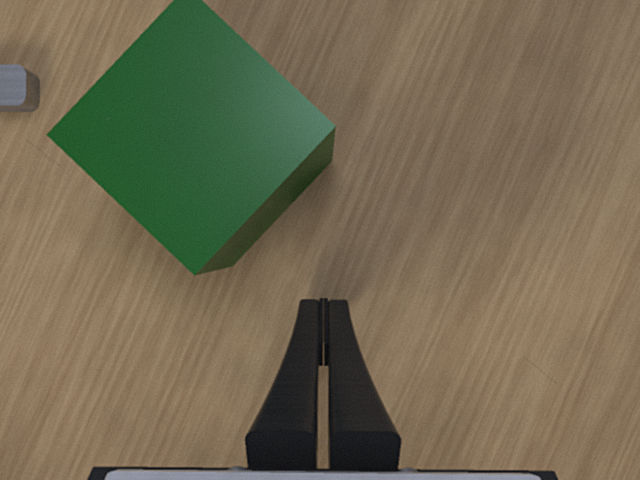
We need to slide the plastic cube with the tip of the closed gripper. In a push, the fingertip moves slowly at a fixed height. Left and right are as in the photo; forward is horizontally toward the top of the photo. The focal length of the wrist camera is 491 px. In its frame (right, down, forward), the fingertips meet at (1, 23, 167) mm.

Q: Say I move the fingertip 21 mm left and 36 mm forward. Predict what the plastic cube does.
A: It slides along with almost no turn.

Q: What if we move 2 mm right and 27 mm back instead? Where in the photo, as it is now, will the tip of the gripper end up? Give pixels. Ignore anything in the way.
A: (330, 388)

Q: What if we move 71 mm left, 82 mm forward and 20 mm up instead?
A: (87, 44)

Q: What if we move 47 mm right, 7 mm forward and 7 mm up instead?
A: (469, 291)

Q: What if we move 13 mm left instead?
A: (286, 308)

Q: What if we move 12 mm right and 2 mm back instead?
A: (360, 315)
